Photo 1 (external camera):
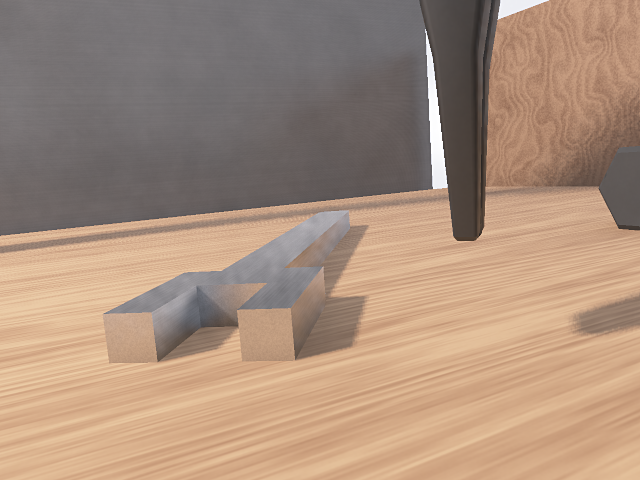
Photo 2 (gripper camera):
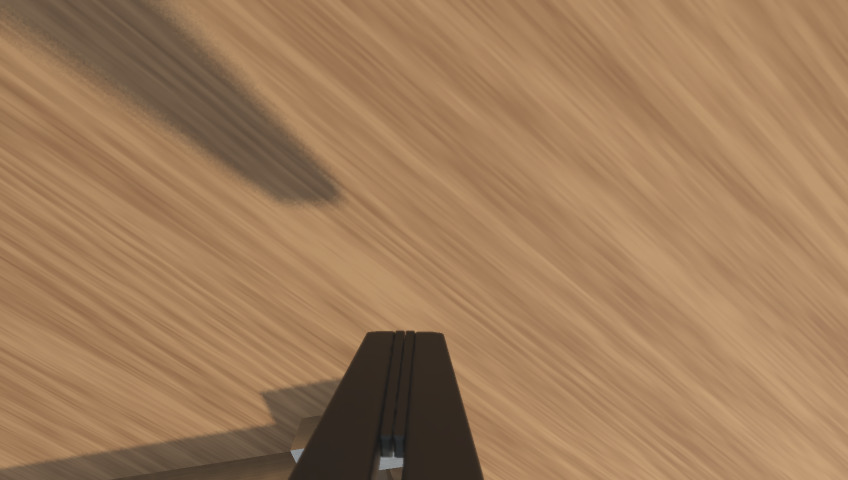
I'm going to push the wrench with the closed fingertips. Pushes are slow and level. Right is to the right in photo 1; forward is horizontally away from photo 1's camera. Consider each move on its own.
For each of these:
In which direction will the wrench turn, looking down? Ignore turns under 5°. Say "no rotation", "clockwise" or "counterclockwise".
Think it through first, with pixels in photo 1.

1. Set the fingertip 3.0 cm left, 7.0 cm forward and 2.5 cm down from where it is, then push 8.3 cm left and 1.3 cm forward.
Center of mass: (295, 253)
Path: (342, 284) to (138, 292)
Looking along the push, its line passes 6.2 cm left of the center of mass.
Pushing on the left turns it clockwise.
Answer: clockwise

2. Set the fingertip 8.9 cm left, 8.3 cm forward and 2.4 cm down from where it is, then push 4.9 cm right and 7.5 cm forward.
Center of mass: (295, 253)
Path: (196, 283) to (317, 247)
Looking along the push, its line passes 0.3 cm left of the center of mass.
That leaves almost no lever to turn it.
Answer: no rotation

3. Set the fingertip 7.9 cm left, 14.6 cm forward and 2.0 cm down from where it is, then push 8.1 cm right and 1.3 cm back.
Center of mass: (295, 253)
Path: (242, 249) to (401, 241)
Looking along the push, its line passes 0.5 cm left of the center of mass.
Pushing on the left turns it clockwise.
Answer: clockwise

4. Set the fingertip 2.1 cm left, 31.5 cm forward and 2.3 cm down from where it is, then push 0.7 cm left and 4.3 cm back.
Center of mass: (295, 253)
Path: (339, 216) to (332, 222)
Looking along the push, its line passes 0.1 cm left of the center of mass.
That leaves almost no lever to turn it.
Answer: no rotation
